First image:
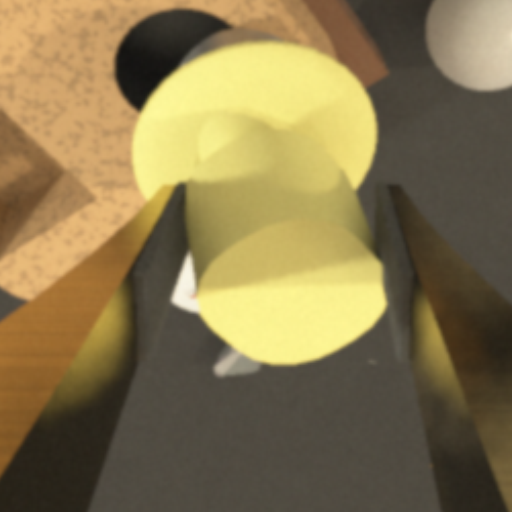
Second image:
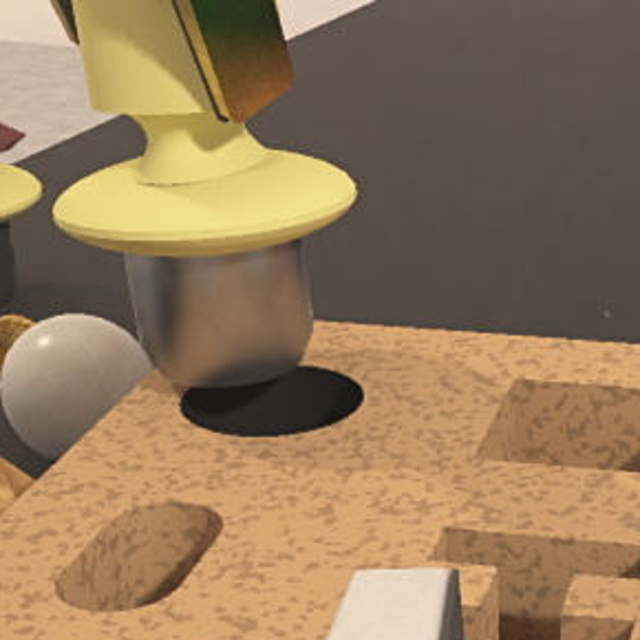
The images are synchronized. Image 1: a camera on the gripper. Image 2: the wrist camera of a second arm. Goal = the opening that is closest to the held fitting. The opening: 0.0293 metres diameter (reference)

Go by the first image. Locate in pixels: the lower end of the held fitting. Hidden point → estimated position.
[237, 75]
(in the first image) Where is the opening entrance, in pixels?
[183, 69]
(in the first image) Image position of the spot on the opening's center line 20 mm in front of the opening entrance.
[184, 122]
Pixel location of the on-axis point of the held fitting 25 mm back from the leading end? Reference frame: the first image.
[255, 144]
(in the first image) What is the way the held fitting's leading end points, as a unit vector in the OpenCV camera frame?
[-0.20, -0.57, 0.80]
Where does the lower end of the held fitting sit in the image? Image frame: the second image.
[232, 364]
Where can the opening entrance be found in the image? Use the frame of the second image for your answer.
[272, 398]
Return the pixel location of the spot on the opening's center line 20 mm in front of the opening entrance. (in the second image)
[259, 277]
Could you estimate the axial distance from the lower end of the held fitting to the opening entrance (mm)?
2
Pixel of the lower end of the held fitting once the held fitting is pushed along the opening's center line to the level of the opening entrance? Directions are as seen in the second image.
[233, 378]
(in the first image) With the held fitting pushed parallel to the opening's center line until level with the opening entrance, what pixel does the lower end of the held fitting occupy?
[236, 69]
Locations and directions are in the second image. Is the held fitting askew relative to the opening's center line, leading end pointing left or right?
right
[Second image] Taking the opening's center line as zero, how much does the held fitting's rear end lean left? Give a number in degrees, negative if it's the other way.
2
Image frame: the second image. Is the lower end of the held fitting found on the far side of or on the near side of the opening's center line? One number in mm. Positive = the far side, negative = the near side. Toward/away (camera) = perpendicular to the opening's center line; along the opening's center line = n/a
10
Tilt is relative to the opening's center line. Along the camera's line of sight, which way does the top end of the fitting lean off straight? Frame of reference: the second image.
Away from the camera
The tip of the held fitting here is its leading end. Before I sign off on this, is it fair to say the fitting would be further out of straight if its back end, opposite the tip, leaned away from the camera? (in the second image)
Yes
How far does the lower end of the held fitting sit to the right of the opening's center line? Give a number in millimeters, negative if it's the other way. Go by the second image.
-6
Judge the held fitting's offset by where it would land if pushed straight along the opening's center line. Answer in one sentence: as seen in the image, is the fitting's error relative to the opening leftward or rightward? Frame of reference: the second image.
Its error is leftward.
